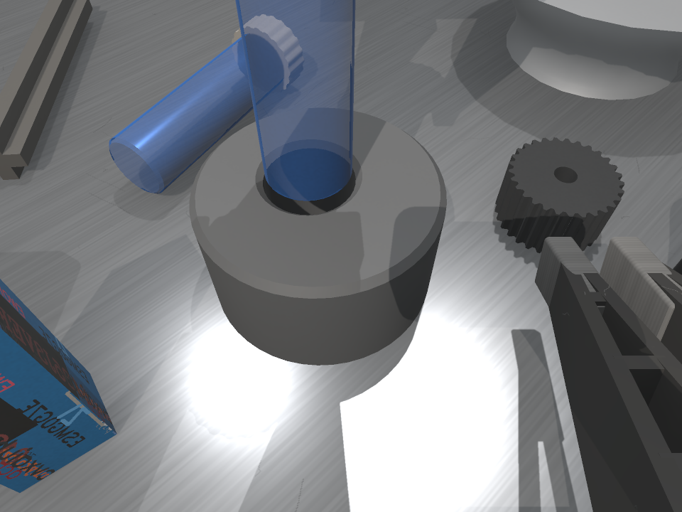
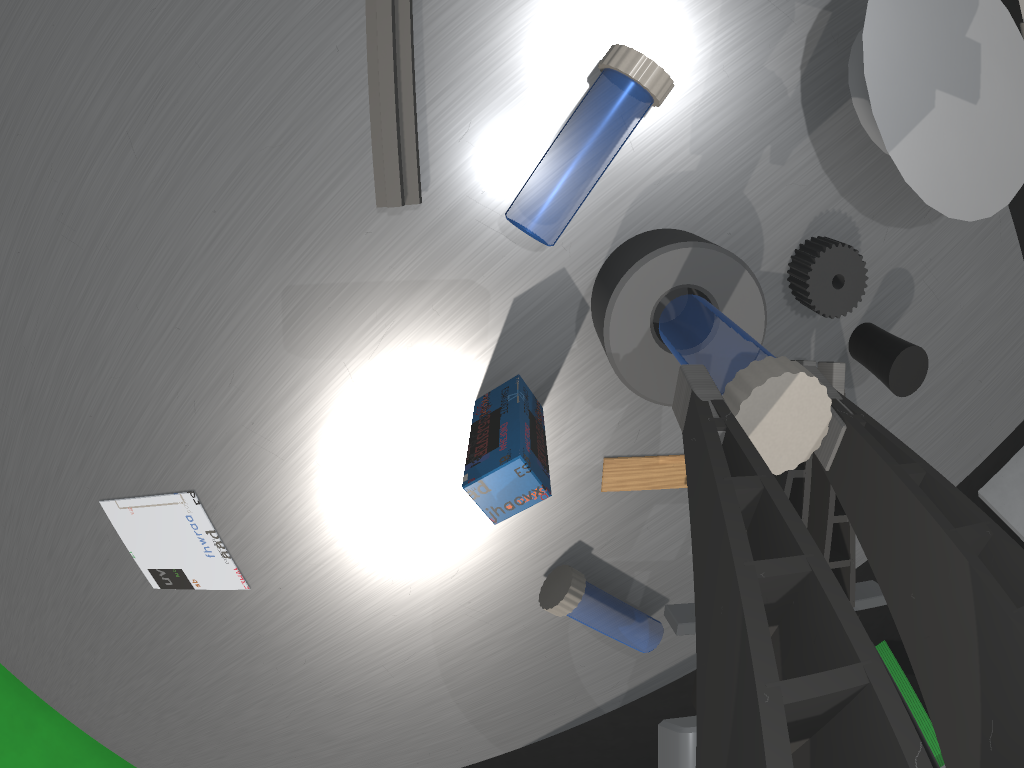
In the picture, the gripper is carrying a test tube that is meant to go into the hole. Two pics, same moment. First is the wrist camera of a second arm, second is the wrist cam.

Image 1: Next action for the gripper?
It's lined up and straight, so slide it straight in.
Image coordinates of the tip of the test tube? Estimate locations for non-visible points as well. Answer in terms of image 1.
[308, 171]
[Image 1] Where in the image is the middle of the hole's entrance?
[309, 175]
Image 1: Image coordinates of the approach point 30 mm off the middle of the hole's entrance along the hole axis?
[300, 69]
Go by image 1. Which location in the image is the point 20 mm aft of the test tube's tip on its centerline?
[303, 104]
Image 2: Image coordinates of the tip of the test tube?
[687, 323]
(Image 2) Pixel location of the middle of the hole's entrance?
[685, 320]
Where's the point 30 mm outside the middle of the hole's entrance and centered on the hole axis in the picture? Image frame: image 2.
[714, 350]
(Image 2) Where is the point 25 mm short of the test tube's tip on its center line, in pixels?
[710, 347]
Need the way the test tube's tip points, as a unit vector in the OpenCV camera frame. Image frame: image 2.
[0.00, -0.40, 0.91]
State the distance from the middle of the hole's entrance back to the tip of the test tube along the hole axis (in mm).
1.8
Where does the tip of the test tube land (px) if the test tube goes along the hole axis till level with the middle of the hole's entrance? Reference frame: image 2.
[685, 321]
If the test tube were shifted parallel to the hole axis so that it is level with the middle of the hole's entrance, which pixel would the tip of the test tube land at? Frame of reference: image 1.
[309, 176]
